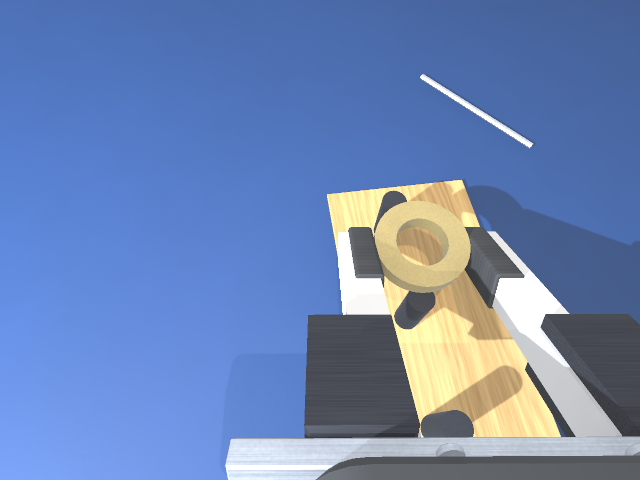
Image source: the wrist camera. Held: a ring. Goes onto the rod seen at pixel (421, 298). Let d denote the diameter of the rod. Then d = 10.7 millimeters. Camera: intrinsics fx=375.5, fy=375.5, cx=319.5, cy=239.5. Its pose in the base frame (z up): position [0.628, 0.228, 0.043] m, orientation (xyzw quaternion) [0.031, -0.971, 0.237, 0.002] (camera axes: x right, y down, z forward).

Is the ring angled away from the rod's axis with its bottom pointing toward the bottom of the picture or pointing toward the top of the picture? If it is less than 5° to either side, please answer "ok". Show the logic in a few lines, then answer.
Bottom at [417, 249]
10 mm back along its center line: [424, 238]
If it were straight, that would be at [424, 237]
The difference has a component of 0.8 px toward the bottom of the picture
At about 2.35 px/mm, that's 0.8 / 2.35 = 0.3 mm
Its upper end leans asin(0.3 / 10) = 2° that way, so its bottom points toward the top of the picture
=> ok
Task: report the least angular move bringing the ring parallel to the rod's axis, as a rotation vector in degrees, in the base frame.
[2, -1, 0]
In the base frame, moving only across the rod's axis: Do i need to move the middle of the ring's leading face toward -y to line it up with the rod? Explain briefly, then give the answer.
Move to the right ≈ -0.7 mm, along [-1.00, -0.06, 0.00]
Move toward the bottom of the picture ≈ 20.4 mm, along [-0.06, 1.00, 0.00]
y: -0.7 × -0.06 + 20.4 × 1.0 = 20.4 mm
=> no
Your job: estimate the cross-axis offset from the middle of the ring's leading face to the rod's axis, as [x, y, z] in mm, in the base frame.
[-0.5, 20.4, 0.0]
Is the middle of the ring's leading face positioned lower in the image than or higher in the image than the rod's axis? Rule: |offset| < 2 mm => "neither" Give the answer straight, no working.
higher
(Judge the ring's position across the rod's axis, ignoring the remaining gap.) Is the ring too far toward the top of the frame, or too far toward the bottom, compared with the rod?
Too far toward the top
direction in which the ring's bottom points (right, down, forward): [0.00, 0.43, 0.90]
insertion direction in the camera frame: [-0.02, 0.46, 0.89]
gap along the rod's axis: 0.8 mm
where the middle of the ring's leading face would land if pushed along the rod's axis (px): [417, 250]
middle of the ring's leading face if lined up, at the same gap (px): [422, 297]
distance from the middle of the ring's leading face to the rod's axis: 20.4 mm
